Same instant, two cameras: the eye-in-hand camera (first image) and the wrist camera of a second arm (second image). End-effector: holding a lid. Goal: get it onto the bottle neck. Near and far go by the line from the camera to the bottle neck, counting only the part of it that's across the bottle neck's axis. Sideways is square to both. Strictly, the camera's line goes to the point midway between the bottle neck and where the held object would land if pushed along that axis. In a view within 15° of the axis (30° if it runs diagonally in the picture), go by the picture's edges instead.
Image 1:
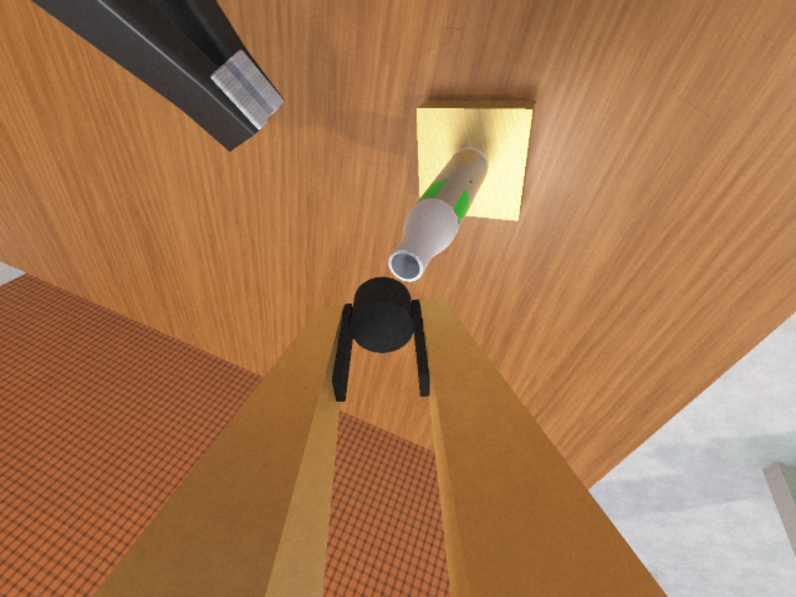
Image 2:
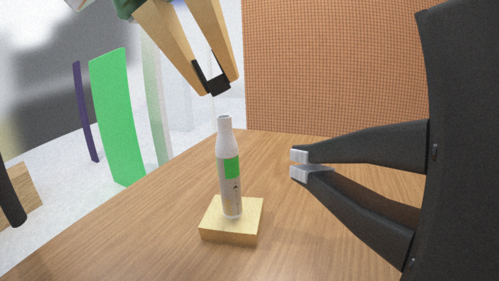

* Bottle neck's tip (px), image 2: (223, 116)
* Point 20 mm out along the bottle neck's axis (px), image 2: (222, 93)
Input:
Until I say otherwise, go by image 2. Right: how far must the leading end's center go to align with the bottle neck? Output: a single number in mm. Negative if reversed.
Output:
0.2
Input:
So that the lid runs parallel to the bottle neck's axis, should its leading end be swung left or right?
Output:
Left
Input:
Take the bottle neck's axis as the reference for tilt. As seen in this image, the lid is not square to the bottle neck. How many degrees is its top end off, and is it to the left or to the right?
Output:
23 degrees, to the left
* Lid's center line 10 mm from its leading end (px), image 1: (382, 319)
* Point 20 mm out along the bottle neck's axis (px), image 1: (384, 299)
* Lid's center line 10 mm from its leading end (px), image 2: (216, 81)
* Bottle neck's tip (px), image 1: (405, 266)
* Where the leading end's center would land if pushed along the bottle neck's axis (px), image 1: (405, 265)
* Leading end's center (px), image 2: (221, 92)
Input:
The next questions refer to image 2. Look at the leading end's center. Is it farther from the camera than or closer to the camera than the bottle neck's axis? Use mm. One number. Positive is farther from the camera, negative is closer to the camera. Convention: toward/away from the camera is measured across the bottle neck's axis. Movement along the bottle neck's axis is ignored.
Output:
-0.4
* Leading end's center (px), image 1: (382, 301)
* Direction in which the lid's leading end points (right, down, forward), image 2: [0.43, 0.84, 0.34]
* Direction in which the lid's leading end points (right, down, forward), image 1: [-0.03, -0.52, 0.85]
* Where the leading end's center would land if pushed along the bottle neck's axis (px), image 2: (223, 116)
